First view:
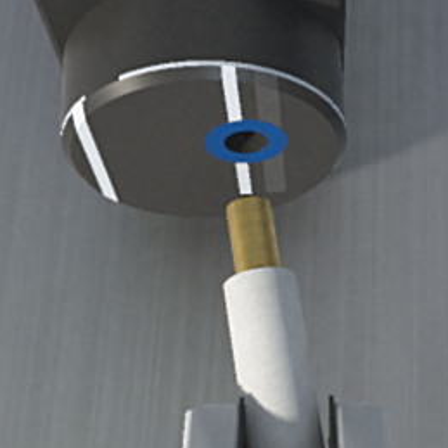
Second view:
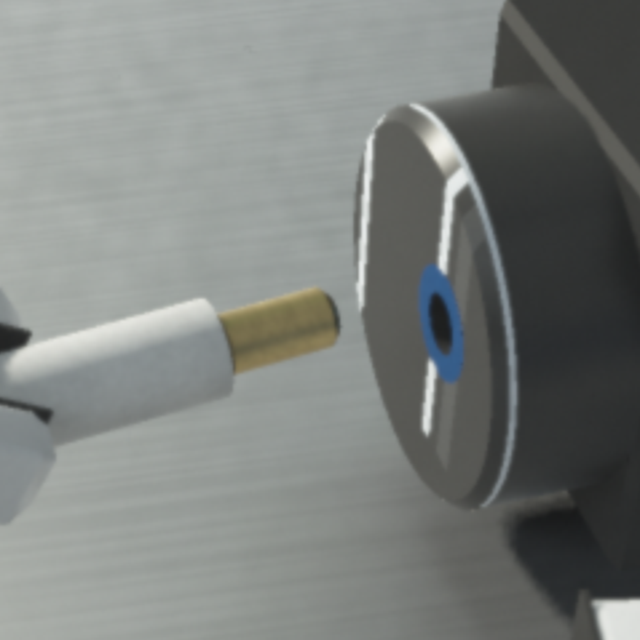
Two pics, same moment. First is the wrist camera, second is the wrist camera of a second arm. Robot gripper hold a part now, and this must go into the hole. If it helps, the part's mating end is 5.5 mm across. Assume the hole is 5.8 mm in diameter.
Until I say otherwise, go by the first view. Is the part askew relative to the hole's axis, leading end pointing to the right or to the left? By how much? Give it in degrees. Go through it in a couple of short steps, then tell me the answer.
Leading end at [247, 201]
30 mm back along its center line: [284, 433]
If it were straight, that would be at [257, 435]
The difference has a component of 26.9 px to the right
At about 8.7 px/mm, that's 26.9 / 8.7 = 3.1 mm
Its rear end leans asin(3.1 / 30) = 6° that way, so its leading end points to the left
So: Left, 6°
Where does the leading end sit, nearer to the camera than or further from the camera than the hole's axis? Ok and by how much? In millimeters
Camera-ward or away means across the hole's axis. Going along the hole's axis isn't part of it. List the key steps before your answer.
The first view: leading end at [247, 201], hole at [246, 142]
The second view: leading end at [331, 314], hole at [441, 323]
Let g be the gap along the axis, d the offset away from the first view's camera, and s the offset to the right in the first view
s ≈ -0.1 mm
In the first view it looks 7.1 mm out along the axis: 0.86 g + 0.51 d = 7.1
In the second view it looks -2.6 mm across the axis (down is positive): 0.71 d + 0.7 s = -2.6
Solving: g = 10.4 mm, d = -3.6 mm
So: Nearer, 3.6 mm
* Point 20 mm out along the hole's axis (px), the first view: [252, 283]
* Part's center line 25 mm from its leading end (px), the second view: [60, 391]
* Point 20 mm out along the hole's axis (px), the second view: [225, 365]
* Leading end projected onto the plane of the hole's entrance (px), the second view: [444, 293]
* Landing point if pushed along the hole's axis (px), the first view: [244, 127]
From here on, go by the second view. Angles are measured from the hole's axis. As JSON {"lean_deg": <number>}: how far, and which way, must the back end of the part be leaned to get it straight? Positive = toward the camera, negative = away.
{"lean_deg": -4}
